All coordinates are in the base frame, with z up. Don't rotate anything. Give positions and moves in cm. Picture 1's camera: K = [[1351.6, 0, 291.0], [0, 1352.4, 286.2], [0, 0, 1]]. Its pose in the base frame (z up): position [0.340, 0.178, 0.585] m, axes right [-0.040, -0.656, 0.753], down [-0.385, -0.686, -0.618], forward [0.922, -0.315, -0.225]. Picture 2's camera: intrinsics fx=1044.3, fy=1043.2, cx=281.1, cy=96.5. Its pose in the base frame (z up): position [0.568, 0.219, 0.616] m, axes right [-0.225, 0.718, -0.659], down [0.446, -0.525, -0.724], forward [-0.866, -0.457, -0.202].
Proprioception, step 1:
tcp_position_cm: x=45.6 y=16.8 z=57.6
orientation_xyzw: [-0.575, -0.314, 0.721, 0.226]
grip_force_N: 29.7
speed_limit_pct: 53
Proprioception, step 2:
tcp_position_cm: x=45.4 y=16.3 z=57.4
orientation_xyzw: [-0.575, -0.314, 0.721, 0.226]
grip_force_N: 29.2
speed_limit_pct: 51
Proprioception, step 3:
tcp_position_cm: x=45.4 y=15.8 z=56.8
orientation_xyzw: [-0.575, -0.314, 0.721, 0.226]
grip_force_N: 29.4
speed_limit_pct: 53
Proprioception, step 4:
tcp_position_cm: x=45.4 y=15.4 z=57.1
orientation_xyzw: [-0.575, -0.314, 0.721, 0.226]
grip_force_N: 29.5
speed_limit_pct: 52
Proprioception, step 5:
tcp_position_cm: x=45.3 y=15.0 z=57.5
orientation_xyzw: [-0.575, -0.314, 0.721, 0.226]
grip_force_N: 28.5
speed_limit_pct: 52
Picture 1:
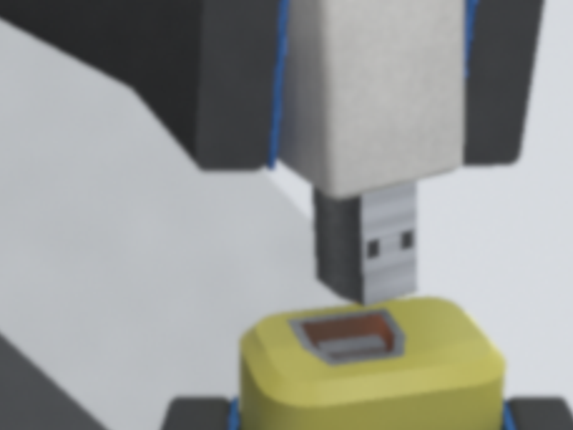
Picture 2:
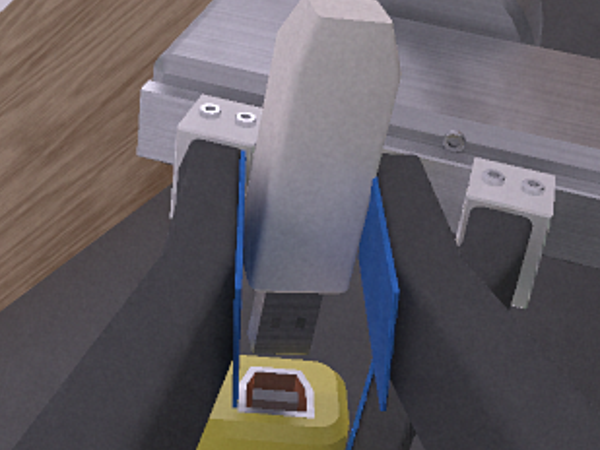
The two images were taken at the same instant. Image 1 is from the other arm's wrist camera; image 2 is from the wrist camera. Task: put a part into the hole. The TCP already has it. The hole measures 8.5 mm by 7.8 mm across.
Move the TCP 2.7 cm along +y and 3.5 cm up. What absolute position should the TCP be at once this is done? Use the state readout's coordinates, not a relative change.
x=45.3 y=17.7 z=61.0

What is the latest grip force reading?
28.5 N

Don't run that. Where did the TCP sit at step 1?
x=45.6 y=16.8 z=57.6

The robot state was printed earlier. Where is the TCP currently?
x=45.3 y=15.0 z=57.5
